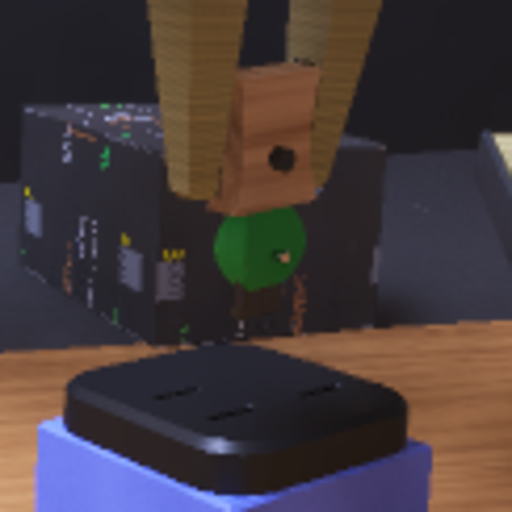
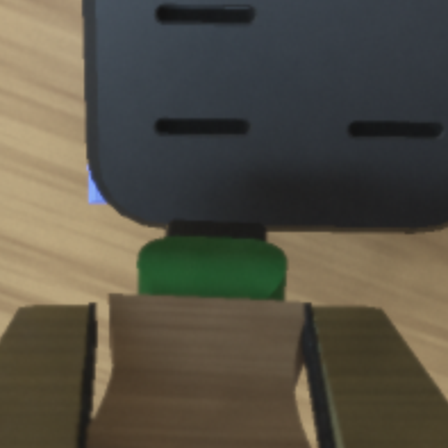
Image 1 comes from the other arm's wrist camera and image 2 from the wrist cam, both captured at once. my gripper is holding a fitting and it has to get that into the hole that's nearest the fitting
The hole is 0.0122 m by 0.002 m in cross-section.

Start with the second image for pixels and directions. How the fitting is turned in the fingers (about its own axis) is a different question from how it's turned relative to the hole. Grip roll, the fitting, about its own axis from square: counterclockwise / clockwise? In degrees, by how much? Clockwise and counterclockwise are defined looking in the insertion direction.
0°
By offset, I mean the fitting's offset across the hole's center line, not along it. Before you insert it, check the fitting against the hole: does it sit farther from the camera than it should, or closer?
Farther
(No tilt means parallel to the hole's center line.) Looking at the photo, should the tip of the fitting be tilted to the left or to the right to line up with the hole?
To the left.
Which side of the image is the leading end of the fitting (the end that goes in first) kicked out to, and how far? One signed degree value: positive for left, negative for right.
-4°
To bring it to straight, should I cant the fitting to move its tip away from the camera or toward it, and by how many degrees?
Tip away from the camera, 2°
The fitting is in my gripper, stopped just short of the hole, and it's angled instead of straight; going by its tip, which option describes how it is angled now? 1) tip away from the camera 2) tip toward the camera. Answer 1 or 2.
2
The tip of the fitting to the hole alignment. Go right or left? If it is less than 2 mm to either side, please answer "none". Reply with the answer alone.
none
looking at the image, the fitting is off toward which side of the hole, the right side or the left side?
the right side
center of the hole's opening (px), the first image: (231, 413)
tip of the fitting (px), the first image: (257, 313)
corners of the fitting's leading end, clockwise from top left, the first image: (233, 318), (275, 306), (281, 308), (240, 320)
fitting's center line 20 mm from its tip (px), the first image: (261, 210)
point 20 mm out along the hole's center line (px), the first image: (236, 311)
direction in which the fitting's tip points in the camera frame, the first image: [0.00, 0.97, 0.24]
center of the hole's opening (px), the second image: (202, 127)
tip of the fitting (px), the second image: (216, 227)
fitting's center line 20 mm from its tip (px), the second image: (208, 321)
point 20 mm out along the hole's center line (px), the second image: (204, 195)
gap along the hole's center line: 20 mm
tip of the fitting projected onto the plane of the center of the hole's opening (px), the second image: (213, 156)
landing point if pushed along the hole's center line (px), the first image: (252, 417)
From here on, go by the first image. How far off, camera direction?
2 mm too close to the camera.
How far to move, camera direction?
2 mm away from the camera.
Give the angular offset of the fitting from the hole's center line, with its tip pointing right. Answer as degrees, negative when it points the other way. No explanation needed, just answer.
1
